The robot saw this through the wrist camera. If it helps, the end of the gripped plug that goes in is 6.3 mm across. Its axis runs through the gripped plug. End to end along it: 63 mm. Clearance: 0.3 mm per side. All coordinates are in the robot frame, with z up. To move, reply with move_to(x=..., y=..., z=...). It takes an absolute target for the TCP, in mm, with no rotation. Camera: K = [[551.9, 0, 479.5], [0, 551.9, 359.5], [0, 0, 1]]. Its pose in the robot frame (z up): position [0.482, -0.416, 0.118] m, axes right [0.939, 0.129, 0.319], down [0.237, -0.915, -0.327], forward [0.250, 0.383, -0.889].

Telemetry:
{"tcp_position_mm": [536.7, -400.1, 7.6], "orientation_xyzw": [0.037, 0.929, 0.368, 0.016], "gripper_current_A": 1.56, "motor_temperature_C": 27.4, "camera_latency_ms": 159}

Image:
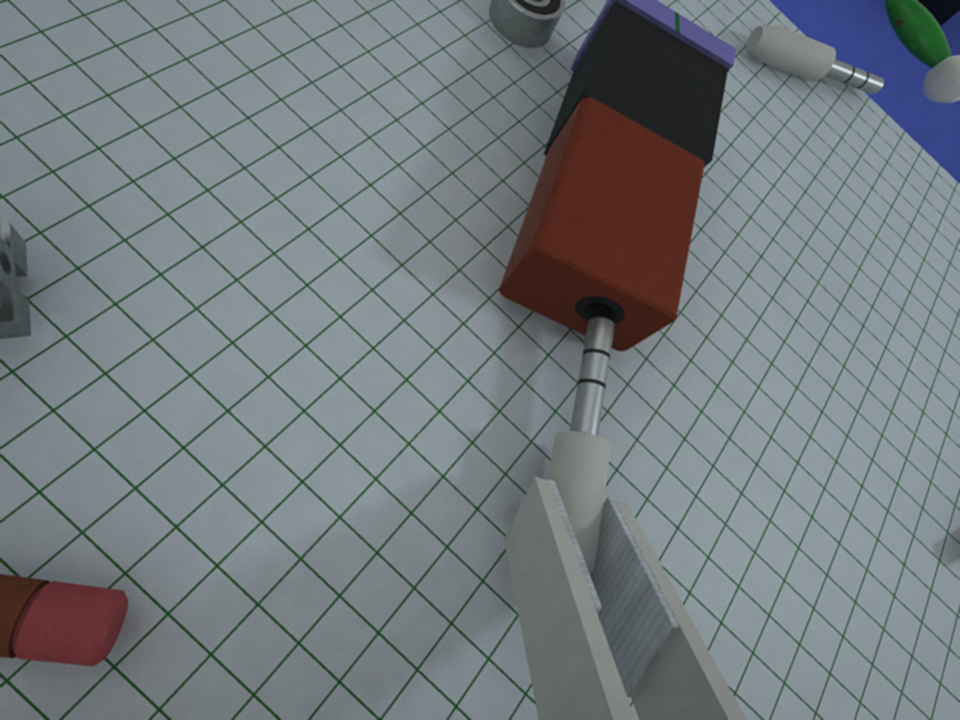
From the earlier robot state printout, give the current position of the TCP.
[536.7, -400.1, 7.6]
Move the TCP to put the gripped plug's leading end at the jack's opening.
move_to(x=534.9, y=-399.0, z=9.6)
